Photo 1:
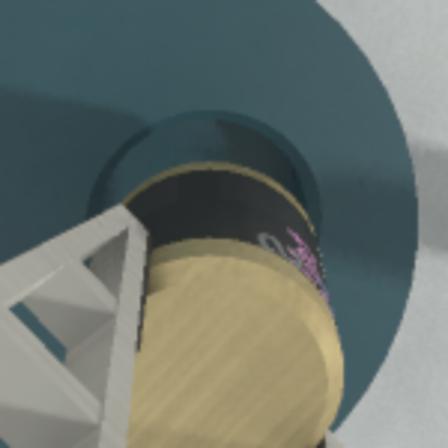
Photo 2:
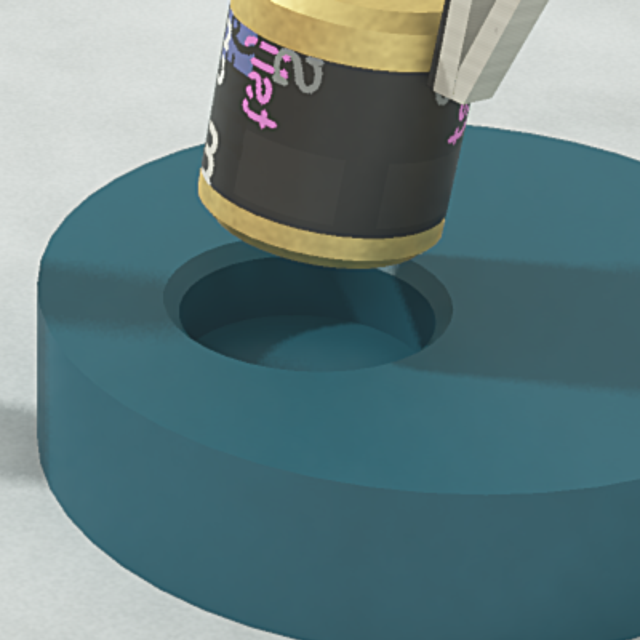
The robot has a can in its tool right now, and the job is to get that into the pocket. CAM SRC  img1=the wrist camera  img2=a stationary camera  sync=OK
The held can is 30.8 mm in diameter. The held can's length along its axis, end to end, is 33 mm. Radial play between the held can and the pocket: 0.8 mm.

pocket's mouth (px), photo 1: (205, 225)
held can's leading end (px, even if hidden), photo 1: (209, 257)
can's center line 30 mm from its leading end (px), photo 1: (209, 374)
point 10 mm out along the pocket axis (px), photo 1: (214, 251)
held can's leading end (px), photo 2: (317, 222)
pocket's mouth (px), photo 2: (308, 300)
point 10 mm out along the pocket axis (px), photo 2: (311, 229)
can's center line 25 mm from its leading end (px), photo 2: (354, 32)
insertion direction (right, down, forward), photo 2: [-0.03, 0.87, 0.50]
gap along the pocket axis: 1.07 cm
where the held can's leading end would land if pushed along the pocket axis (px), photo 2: (313, 297)
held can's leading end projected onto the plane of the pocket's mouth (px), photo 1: (200, 229)

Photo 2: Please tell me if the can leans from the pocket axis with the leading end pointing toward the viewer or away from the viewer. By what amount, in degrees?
toward, 3.8°

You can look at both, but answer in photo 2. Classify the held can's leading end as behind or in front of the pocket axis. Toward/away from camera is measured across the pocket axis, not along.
behind

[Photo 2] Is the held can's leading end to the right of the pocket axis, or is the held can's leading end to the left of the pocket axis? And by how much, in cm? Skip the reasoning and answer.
right, 0.07 cm

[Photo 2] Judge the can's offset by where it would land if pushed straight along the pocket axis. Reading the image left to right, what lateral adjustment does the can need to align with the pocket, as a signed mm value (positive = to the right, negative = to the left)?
-0.7 mm

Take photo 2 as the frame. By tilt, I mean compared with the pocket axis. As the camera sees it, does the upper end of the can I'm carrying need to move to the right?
No

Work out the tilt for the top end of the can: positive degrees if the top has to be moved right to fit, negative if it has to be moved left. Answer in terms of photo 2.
-7.4°

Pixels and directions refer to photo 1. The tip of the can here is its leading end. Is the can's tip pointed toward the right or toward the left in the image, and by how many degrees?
Toward the right, 8.3°

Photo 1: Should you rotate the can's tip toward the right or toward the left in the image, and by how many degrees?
Toward the left, 8.3°
